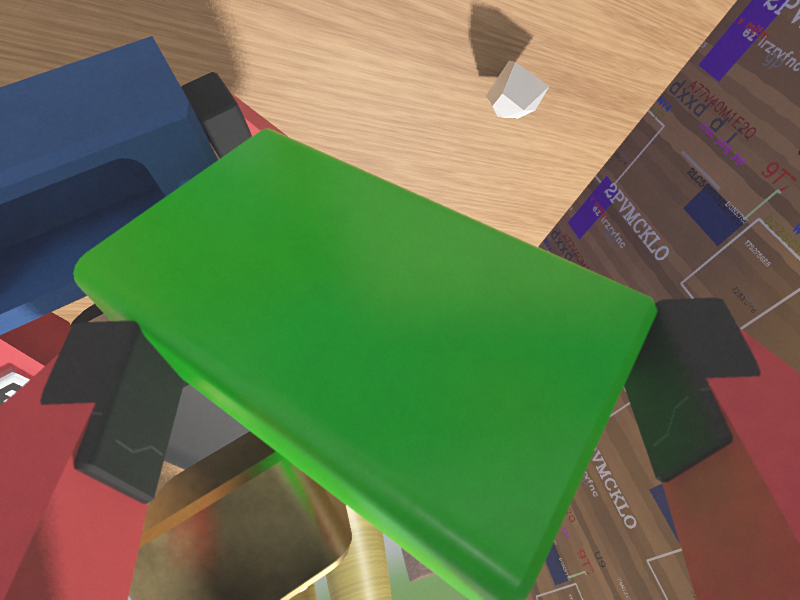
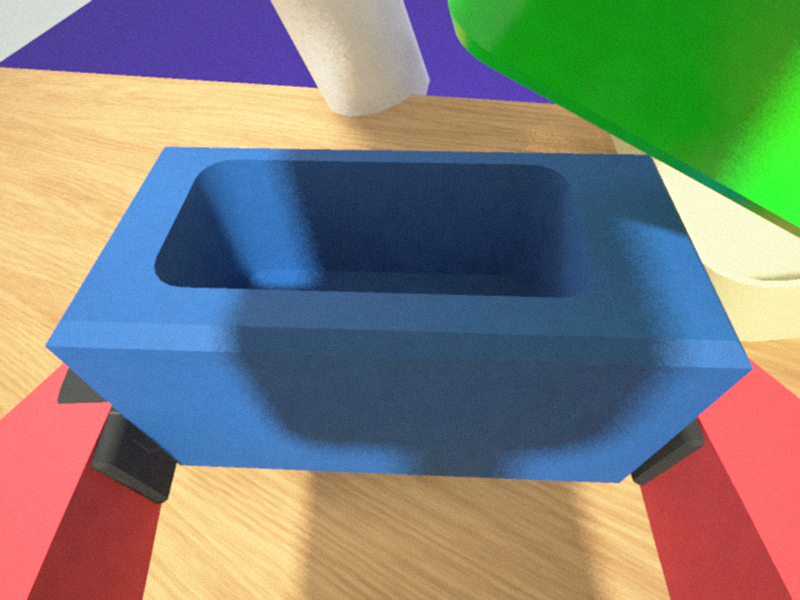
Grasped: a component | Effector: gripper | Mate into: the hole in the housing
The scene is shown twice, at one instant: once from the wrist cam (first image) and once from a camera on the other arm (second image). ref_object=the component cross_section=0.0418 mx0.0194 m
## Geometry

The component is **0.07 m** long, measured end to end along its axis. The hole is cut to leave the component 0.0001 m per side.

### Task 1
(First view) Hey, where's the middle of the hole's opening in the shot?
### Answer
(50, 242)

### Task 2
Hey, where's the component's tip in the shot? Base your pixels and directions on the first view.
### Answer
(199, 226)

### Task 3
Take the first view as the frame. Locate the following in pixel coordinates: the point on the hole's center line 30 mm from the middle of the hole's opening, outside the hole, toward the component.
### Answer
(67, 368)

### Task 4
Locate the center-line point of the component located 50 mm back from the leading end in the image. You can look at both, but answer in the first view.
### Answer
(441, 367)

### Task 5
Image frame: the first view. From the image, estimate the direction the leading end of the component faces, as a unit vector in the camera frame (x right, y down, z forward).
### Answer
[-0.82, -0.45, 0.35]

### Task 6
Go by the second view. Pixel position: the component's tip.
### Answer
(669, 111)

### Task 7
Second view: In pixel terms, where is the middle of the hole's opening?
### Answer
(375, 219)

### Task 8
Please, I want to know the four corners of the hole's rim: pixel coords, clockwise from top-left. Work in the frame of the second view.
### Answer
(205, 158), (563, 165), (601, 298), (141, 286)

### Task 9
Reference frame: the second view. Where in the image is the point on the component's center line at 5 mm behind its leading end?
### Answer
(728, 57)

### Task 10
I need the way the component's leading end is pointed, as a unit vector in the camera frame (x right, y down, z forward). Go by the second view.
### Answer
[-0.42, 0.49, 0.77]

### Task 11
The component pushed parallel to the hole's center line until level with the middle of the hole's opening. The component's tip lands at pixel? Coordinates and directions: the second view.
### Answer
(615, 225)

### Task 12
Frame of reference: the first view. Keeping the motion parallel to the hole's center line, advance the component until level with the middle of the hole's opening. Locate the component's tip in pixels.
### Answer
(183, 188)

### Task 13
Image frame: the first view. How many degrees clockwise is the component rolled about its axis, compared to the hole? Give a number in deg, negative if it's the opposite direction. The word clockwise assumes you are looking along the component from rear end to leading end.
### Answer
4

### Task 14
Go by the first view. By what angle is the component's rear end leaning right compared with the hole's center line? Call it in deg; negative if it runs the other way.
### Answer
25

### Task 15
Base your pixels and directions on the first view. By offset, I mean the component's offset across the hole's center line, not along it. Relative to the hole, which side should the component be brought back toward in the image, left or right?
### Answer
Left

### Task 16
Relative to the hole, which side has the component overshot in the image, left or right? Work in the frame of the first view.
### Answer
Right

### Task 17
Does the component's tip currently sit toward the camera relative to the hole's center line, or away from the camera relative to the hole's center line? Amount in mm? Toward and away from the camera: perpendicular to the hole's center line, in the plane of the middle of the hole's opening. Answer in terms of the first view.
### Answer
Toward, 7.8 mm

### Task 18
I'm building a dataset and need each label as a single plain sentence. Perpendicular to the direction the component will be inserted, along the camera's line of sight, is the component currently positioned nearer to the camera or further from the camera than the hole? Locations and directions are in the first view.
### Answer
It is positioned nearer to the camera.

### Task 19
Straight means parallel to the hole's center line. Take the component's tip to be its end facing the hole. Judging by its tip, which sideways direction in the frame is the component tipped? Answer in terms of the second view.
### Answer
Left

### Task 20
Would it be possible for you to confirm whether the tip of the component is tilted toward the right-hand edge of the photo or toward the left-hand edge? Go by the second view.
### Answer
It is tilted toward the left-hand edge.
